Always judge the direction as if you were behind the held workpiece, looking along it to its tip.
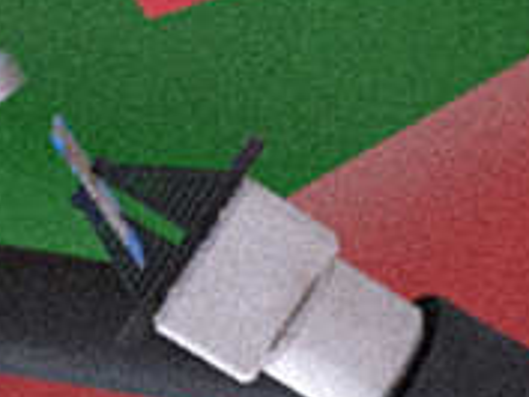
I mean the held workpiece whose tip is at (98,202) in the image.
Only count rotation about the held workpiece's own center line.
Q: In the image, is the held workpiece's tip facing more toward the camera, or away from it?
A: toward
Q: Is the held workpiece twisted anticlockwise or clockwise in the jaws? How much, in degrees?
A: 24° anticlockwise
